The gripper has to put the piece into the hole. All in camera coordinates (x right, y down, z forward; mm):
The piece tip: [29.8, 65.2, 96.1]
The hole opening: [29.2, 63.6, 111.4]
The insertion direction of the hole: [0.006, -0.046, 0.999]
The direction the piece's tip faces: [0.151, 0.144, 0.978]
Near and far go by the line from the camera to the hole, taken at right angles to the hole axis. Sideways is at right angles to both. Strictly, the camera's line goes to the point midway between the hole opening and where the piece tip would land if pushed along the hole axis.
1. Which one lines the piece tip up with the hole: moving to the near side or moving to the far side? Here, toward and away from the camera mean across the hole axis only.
near side

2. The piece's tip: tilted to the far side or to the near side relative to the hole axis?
far side

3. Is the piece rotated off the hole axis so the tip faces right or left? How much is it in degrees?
3 degrees right
